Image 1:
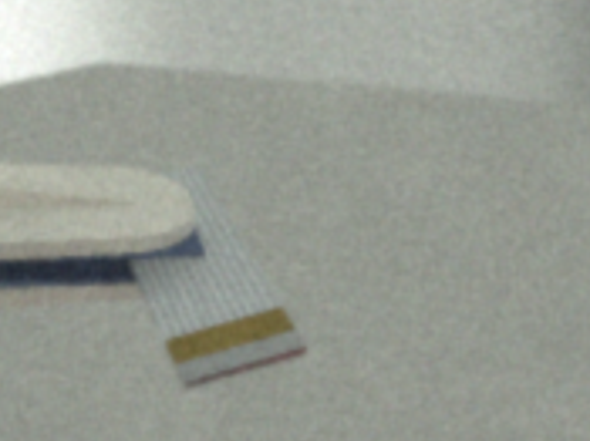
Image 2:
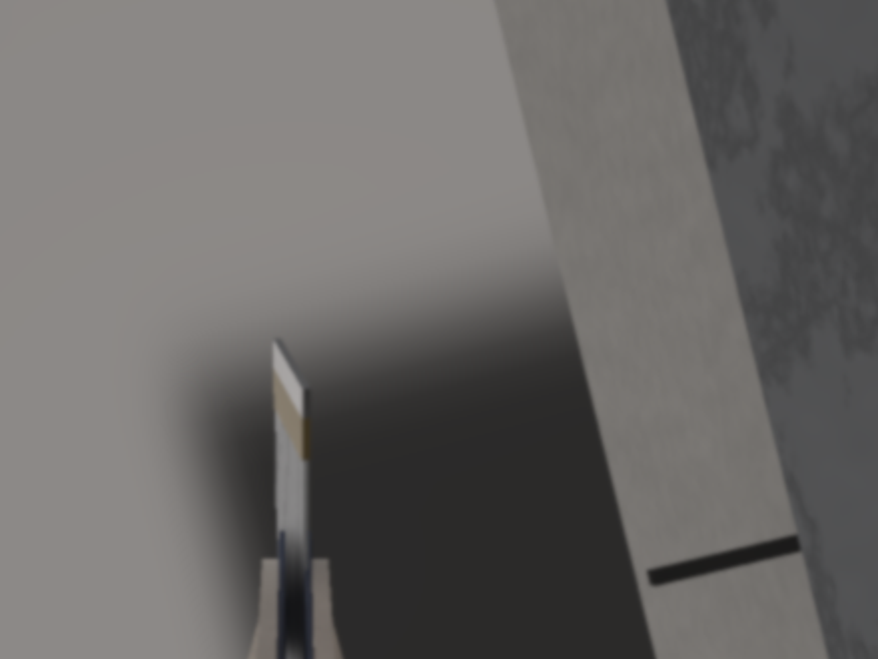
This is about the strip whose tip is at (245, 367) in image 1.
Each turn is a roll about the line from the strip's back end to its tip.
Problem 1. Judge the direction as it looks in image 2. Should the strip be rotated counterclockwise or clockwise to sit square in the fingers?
Clockwise
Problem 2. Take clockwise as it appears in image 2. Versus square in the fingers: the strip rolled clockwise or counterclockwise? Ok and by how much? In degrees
Counterclockwise, 14°
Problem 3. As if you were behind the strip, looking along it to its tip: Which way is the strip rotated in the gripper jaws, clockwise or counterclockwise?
Clockwise
